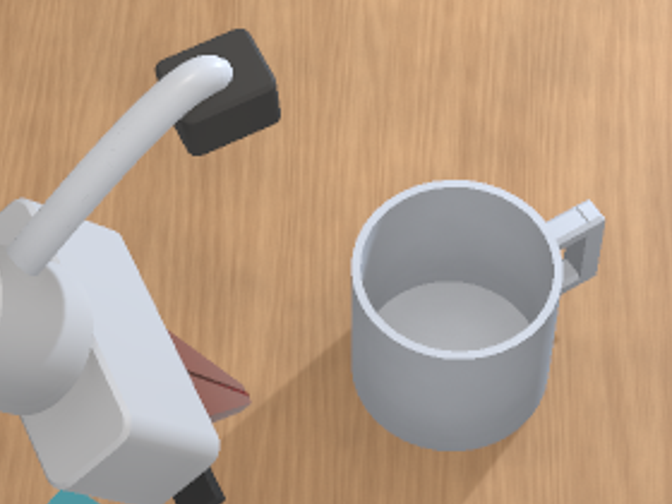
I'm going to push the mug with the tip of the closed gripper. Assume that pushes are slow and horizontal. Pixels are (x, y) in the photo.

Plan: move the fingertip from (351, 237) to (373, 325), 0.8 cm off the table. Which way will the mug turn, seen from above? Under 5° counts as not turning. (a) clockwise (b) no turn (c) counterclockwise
c
